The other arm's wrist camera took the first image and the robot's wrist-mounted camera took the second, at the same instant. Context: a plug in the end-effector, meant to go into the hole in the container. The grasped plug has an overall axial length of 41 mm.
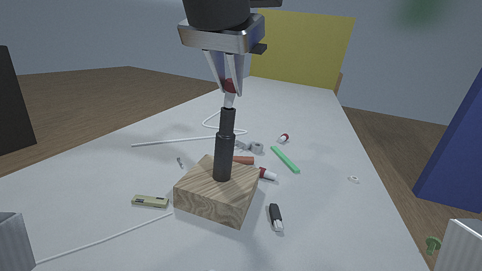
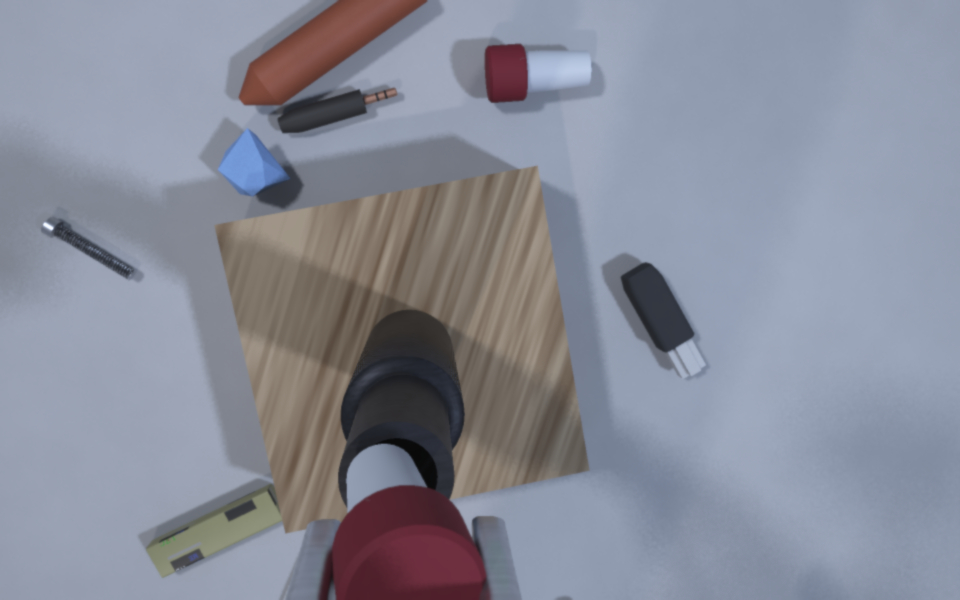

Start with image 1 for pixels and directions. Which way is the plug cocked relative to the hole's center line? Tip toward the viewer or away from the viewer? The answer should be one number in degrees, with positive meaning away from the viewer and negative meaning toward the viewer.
9
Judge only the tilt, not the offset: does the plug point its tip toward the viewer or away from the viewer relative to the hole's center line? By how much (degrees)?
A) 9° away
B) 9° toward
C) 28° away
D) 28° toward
A
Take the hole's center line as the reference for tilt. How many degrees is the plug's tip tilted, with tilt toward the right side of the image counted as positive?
-6°
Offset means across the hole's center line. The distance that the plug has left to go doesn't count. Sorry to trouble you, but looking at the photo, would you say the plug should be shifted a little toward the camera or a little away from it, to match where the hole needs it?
toward
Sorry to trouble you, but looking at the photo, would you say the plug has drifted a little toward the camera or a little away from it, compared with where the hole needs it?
away
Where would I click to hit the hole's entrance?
(228, 108)
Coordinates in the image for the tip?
(227, 105)
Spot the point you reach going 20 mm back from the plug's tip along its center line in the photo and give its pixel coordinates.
(230, 93)
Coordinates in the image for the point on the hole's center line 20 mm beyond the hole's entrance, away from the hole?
(229, 95)
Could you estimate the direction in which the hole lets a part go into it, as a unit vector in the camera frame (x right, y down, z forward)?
[-0.12, 0.90, 0.41]
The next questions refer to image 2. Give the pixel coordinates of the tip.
(381, 476)
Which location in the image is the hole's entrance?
(396, 477)
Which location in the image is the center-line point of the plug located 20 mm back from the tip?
(395, 527)
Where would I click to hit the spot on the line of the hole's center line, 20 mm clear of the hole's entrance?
(392, 519)
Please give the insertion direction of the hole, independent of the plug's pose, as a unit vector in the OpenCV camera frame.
[-0.08, -0.12, 0.99]
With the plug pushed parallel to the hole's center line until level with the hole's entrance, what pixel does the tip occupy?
(382, 470)
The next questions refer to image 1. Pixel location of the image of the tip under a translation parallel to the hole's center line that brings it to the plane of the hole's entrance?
(227, 108)
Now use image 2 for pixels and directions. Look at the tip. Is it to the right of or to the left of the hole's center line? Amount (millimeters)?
3 mm left
